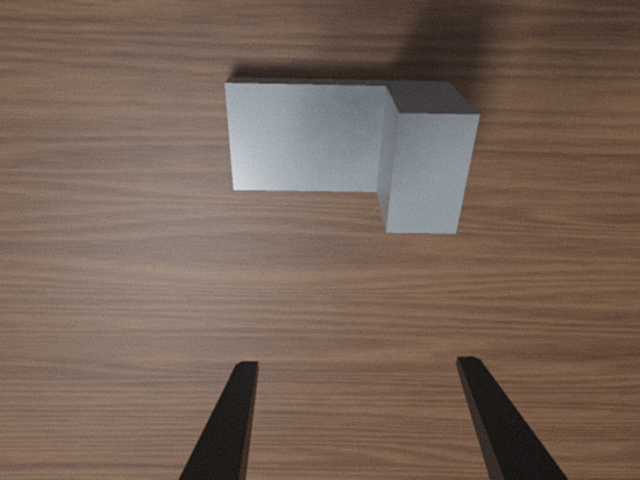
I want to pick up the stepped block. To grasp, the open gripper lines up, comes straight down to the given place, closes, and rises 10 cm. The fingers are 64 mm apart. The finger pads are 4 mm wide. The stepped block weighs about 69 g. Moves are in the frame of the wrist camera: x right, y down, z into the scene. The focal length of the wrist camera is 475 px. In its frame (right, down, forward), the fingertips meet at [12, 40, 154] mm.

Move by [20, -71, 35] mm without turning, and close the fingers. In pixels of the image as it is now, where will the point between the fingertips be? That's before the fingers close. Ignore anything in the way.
[401, 161]

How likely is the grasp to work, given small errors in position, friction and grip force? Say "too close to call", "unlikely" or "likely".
likely

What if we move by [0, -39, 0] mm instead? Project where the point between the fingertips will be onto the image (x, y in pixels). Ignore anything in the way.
[357, 240]

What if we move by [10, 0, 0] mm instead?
[389, 362]

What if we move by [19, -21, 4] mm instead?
[413, 295]
